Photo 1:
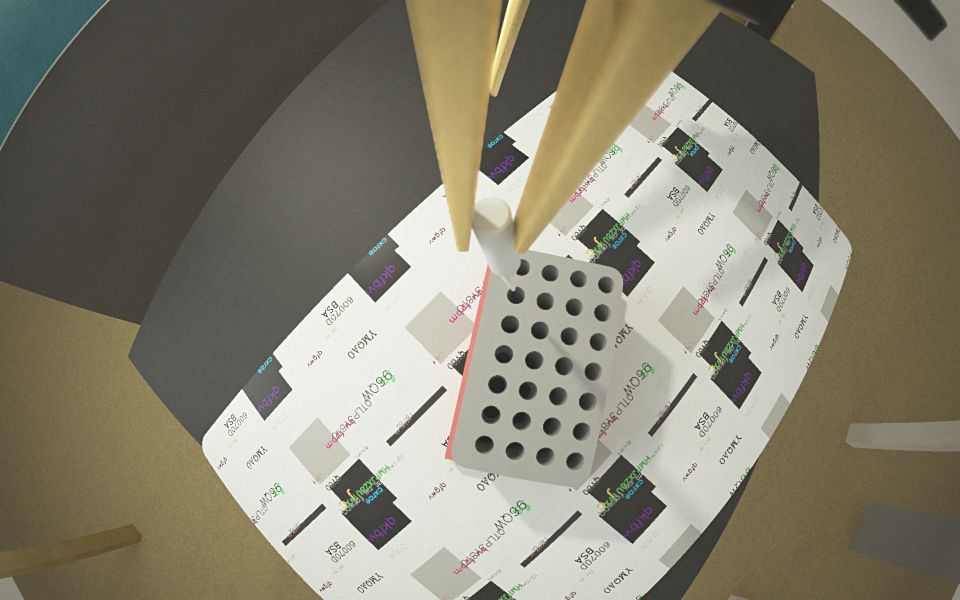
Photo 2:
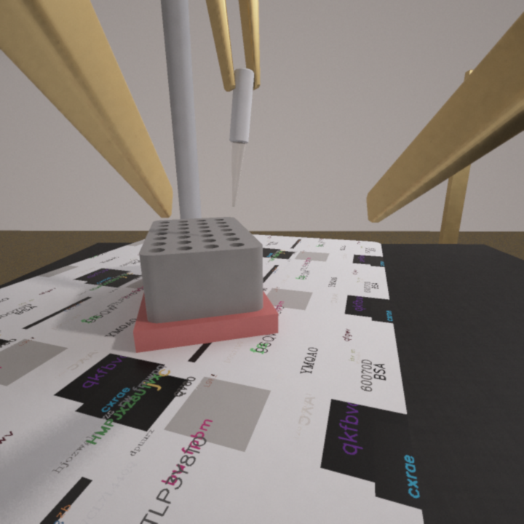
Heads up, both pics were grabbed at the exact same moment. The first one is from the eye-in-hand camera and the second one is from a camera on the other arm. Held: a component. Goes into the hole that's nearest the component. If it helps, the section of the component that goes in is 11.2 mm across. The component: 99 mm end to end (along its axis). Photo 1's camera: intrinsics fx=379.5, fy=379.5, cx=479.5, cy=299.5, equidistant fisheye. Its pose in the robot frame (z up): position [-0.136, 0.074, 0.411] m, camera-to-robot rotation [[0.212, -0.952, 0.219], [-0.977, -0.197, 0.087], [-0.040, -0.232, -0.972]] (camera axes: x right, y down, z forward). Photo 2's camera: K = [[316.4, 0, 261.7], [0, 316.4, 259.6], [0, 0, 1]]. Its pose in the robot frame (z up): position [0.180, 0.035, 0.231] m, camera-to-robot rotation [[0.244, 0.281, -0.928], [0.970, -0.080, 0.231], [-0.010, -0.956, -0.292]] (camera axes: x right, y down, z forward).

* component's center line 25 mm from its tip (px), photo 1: [509, 276]
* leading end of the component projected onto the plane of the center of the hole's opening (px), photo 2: [234, 238]
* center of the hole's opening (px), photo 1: [516, 295]
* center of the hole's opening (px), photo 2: [232, 239]
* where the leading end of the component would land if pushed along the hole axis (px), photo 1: [511, 299]
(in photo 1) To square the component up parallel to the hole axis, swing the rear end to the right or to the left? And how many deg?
7° right
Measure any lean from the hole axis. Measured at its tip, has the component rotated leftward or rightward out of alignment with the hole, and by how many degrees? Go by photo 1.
Rightward, 7°
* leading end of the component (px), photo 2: [233, 206]
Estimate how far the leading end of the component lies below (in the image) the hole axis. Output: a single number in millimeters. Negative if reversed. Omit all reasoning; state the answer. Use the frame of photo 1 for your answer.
3
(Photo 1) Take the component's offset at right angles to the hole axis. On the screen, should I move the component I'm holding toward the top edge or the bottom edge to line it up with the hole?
top
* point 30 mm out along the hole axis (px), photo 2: [231, 202]
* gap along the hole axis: 27 mm
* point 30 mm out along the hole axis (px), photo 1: [518, 282]
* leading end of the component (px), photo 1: [513, 289]
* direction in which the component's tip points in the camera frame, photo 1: [0.16, 0.23, 0.96]
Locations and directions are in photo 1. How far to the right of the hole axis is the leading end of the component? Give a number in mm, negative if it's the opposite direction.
-3
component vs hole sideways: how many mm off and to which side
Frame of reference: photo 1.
3 mm, left
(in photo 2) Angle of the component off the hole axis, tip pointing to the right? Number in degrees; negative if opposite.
-7
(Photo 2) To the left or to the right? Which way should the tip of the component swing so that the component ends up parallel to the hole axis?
right
